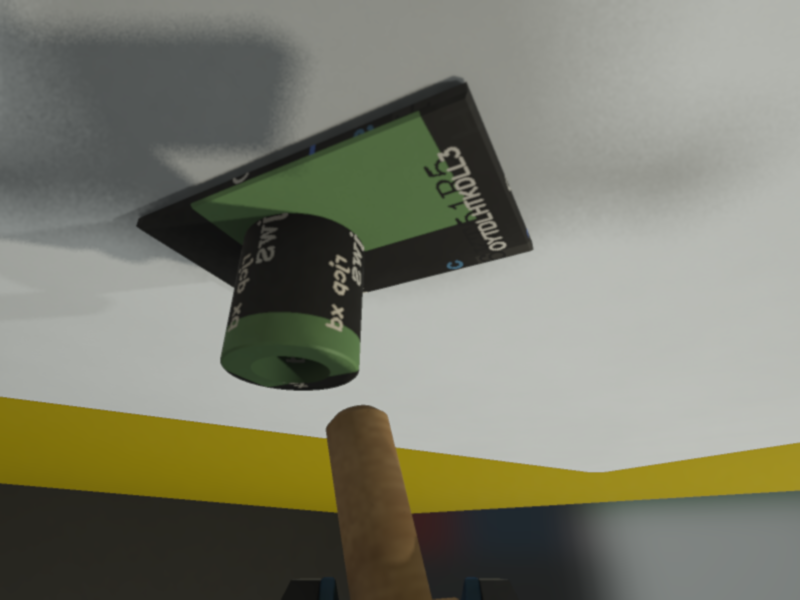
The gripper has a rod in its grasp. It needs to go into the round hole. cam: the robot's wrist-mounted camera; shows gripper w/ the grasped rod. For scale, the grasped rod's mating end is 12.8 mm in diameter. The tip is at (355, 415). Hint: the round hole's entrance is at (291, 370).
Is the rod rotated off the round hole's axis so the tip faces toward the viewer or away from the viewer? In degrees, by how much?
Away, 12°
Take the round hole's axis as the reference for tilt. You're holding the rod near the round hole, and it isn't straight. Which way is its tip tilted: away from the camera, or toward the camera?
away
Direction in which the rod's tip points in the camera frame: [-0.23, -0.76, 0.61]
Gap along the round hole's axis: 4.6 mm
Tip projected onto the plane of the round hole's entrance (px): (356, 393)
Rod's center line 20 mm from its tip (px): (375, 517)
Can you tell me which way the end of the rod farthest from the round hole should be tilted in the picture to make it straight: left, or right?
Left
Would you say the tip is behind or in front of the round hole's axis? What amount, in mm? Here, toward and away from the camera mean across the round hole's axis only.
Behind, 11.8 mm
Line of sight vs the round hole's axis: 70°
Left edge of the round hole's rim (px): (250, 368)
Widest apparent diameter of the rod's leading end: 43 px
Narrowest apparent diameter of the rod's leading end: 19 px
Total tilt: 17°
